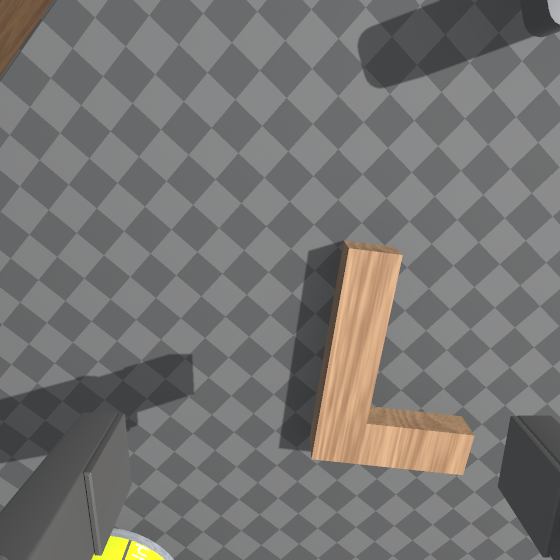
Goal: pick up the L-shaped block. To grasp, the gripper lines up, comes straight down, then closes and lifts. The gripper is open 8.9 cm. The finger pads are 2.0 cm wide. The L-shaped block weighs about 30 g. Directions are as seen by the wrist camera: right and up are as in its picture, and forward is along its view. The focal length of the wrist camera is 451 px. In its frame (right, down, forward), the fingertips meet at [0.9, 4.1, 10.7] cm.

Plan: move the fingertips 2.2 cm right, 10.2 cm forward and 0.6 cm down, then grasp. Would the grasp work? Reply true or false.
true

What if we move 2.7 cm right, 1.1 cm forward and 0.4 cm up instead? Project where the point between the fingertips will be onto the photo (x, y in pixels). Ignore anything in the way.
[415, 420]

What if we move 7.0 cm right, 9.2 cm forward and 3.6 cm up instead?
[459, 291]
